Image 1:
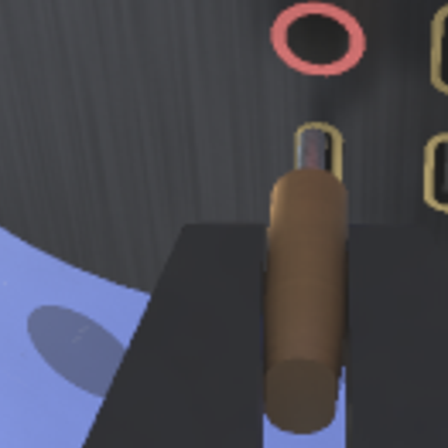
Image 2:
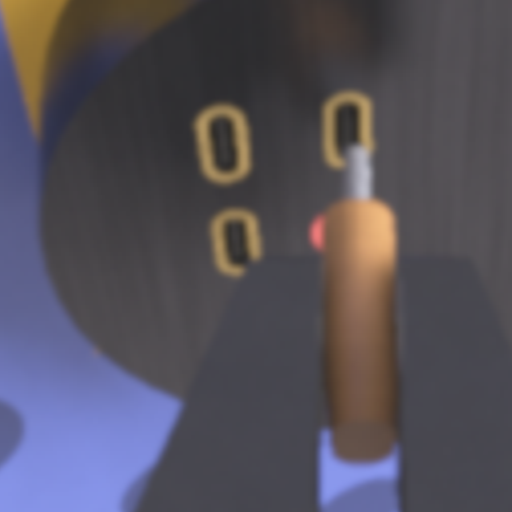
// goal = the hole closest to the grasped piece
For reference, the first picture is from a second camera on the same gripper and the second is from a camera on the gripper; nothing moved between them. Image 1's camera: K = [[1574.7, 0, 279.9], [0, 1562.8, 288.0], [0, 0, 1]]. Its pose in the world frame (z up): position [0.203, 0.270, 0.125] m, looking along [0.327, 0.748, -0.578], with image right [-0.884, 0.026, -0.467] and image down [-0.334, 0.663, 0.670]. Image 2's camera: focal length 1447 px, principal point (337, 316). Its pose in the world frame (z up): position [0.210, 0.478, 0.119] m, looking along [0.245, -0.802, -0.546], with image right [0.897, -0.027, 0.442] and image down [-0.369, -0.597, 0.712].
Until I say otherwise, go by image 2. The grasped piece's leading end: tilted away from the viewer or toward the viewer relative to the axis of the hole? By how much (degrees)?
5° toward
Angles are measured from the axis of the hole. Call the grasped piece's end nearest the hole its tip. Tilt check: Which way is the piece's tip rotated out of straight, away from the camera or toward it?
The tip is rotated 5° toward the camera.
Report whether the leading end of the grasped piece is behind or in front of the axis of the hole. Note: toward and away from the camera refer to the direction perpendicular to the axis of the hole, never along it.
Behind
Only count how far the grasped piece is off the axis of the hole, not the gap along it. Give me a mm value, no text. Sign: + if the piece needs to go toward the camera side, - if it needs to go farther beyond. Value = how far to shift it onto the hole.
2.7
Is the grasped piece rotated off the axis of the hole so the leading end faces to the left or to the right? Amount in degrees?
7° right
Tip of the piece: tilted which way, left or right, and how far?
7° to the right
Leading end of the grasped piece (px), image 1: (311, 161)
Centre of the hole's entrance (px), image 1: (319, 162)
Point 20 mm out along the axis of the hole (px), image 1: (288, 318)
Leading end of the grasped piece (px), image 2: (355, 170)
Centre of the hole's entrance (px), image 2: (347, 131)
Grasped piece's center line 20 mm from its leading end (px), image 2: (360, 344)
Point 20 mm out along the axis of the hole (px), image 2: (375, 289)
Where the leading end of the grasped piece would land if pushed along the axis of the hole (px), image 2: (351, 150)
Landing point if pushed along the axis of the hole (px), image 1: (316, 141)
